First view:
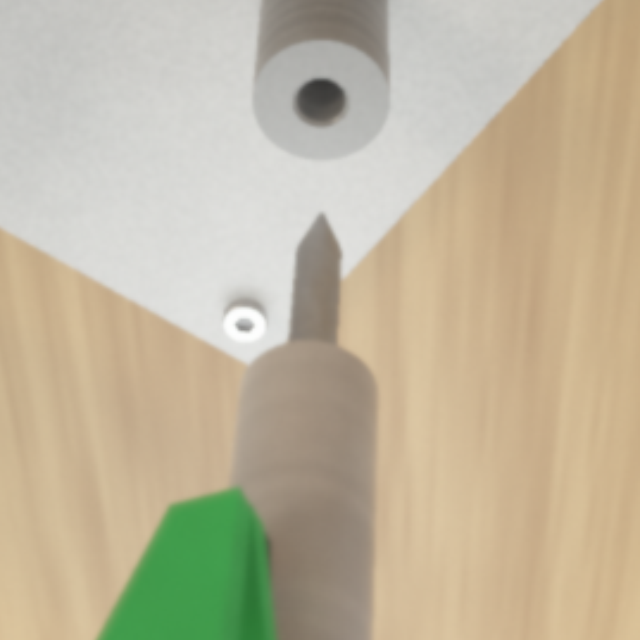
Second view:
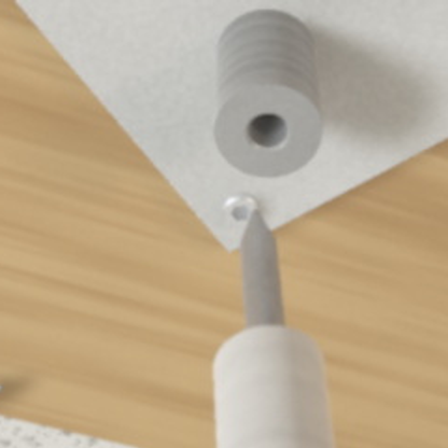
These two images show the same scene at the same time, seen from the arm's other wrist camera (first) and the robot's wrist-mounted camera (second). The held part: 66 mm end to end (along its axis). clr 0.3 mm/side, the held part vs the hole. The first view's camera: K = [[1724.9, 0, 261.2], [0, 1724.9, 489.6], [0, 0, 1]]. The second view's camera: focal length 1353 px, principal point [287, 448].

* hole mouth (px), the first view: [321, 102]
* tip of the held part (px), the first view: [321, 214]
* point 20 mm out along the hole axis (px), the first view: [316, 244]
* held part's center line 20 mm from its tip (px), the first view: [310, 372]
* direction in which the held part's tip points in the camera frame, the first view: [0.06, -0.67, 0.74]
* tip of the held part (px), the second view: [255, 211]
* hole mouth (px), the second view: [268, 132]
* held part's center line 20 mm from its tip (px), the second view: [267, 346]
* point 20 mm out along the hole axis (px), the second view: [271, 250]
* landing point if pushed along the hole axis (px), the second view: [254, 130]
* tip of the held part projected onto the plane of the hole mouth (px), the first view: [324, 117]
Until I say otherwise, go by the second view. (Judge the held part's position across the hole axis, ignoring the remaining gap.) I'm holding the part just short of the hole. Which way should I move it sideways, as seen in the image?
Right.
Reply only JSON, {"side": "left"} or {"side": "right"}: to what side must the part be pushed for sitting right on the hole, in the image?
{"side": "right"}
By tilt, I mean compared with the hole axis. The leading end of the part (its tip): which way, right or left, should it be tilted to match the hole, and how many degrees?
Right, 3°
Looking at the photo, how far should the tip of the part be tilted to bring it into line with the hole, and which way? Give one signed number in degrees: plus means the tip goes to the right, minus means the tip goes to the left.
3°
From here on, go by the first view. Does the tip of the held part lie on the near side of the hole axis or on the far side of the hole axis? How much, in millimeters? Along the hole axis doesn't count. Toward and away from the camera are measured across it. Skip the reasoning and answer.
1.4 mm to the far side
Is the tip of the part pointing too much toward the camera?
No
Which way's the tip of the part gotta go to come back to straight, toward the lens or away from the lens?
Toward
